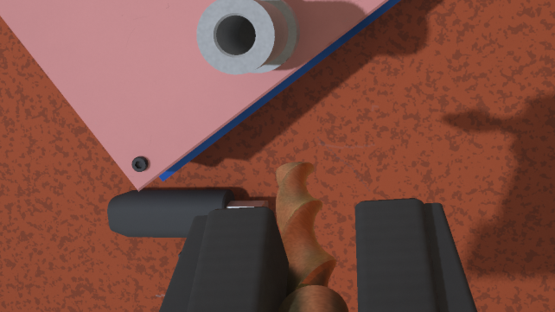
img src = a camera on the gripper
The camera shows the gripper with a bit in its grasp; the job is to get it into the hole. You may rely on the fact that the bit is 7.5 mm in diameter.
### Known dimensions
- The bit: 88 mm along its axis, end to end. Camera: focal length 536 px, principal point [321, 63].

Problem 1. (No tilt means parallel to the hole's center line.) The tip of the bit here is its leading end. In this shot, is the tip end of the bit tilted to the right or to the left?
It's tilted to the left.
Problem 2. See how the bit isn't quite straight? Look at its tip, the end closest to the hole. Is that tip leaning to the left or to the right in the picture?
Left
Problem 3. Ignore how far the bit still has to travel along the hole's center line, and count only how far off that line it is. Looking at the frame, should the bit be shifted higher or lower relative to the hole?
Higher
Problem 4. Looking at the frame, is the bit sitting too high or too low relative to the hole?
Too low
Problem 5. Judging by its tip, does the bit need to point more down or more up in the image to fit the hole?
down
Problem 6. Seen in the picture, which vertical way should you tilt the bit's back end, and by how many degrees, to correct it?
Up, 2°
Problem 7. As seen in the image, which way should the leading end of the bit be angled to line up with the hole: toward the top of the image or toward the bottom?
bottom
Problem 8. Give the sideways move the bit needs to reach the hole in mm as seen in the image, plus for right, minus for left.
-11.9 mm
